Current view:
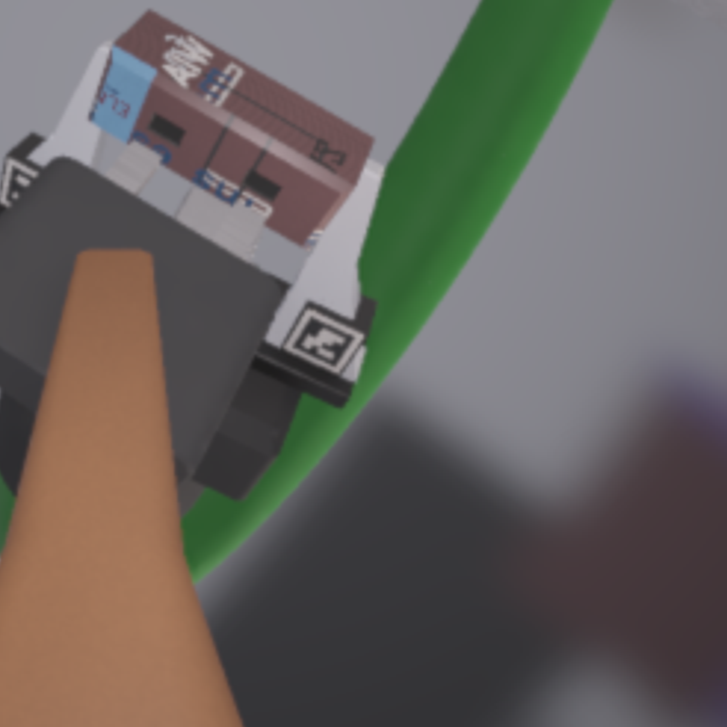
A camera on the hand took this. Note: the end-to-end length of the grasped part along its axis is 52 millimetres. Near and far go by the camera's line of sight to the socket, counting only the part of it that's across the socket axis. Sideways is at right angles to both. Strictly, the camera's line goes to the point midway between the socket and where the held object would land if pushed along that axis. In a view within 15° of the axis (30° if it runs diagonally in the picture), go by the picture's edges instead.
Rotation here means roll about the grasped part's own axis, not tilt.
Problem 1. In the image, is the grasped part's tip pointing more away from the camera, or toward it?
away
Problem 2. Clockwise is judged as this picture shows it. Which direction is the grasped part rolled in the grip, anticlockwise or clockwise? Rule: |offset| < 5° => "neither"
clockwise
